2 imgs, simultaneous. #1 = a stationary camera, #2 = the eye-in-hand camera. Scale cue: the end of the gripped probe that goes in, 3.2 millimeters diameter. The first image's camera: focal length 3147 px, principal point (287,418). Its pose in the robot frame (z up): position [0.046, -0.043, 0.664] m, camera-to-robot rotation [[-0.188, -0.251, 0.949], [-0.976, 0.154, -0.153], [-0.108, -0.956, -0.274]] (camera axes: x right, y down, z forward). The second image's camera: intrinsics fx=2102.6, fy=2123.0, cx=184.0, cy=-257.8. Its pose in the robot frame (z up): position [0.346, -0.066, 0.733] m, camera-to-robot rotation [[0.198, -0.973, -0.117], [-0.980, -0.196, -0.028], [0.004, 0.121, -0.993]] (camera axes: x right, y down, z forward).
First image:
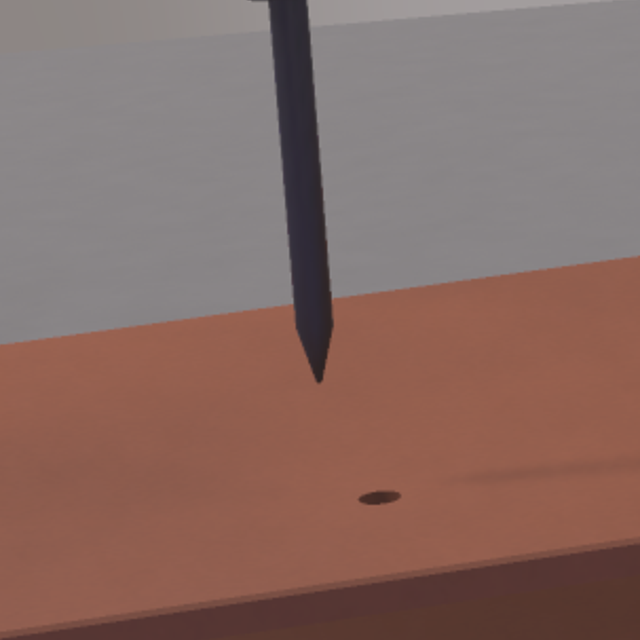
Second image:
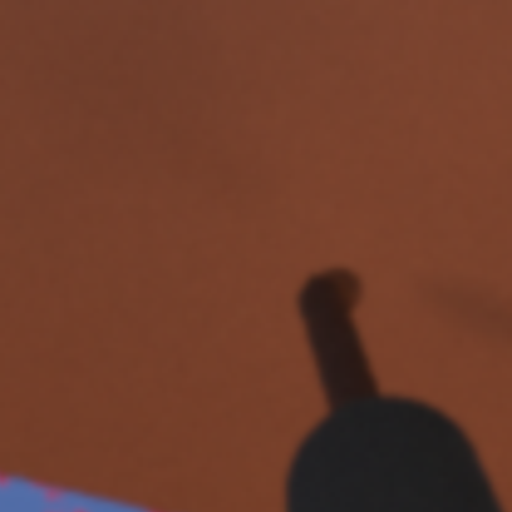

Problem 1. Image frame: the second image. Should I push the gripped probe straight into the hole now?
Not yet. Tilt the gripped probe's rear end 3° left, pivoting on its tip. Shift the gripped probe 0.1 cm right and 0.5 cm away from the camera. Then push it straight in.
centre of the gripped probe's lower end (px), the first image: (319,382)
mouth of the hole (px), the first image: (379,497)
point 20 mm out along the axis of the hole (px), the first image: (355,264)
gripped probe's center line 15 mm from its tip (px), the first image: (304,205)
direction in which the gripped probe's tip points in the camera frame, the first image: [0.08, 0.97, 0.22]
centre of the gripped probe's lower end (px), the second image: (313,277)
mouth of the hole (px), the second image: (337,291)
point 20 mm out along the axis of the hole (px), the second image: (361,410)
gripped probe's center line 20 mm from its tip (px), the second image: (350,389)
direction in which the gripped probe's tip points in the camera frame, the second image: [-0.05, -0.08, 1.00]
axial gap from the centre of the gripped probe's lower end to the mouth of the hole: 0.9 cm
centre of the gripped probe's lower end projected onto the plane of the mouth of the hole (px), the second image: (305,228)
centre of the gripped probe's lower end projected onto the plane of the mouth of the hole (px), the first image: (331,490)
